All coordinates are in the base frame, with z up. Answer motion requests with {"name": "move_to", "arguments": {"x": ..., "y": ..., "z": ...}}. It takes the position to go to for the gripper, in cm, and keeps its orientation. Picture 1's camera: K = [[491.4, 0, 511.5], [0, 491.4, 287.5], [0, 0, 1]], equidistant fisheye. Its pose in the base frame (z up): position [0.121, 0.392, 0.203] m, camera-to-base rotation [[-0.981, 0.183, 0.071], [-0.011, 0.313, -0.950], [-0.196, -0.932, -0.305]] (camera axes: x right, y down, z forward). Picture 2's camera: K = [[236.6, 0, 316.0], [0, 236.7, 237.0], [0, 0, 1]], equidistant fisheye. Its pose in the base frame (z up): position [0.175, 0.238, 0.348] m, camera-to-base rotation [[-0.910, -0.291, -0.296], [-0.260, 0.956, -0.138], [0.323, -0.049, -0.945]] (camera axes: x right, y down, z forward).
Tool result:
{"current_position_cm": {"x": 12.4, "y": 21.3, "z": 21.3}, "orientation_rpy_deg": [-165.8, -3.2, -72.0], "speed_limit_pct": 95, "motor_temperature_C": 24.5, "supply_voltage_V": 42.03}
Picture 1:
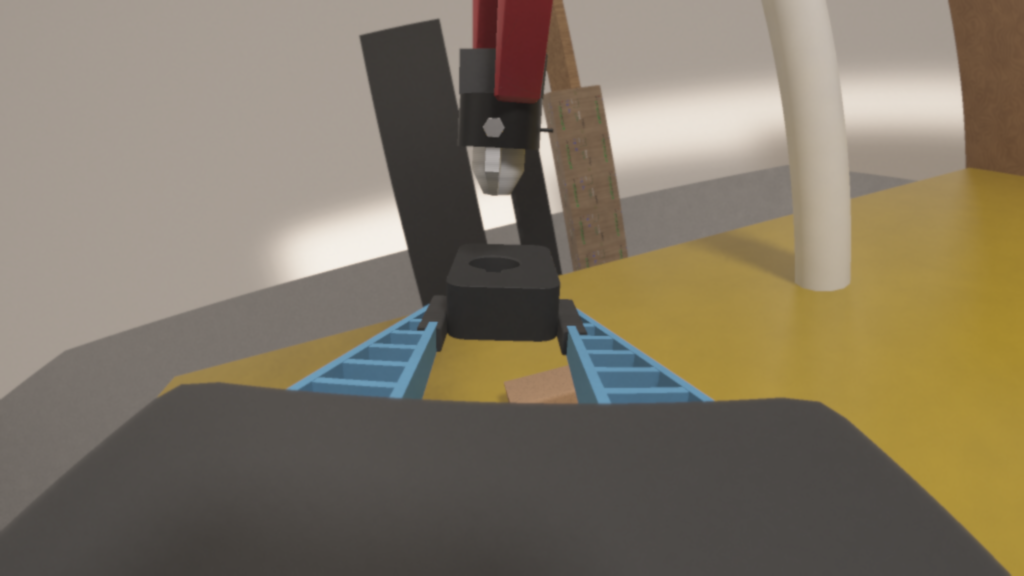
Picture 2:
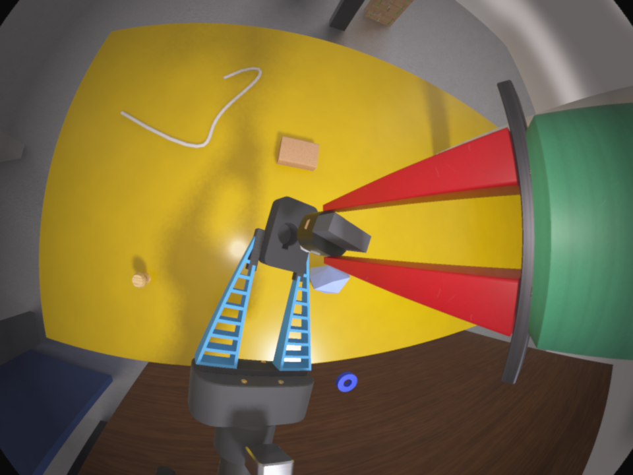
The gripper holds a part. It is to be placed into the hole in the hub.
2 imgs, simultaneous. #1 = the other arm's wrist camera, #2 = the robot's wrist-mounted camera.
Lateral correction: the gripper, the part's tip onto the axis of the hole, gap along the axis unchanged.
{"name": "move_to", "arguments": {"x": 12.4, "y": 21.3, "z": 21.3}}

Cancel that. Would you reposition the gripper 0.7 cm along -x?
{"name": "move_to", "arguments": {"x": 11.7, "y": 21.3, "z": 21.3}}
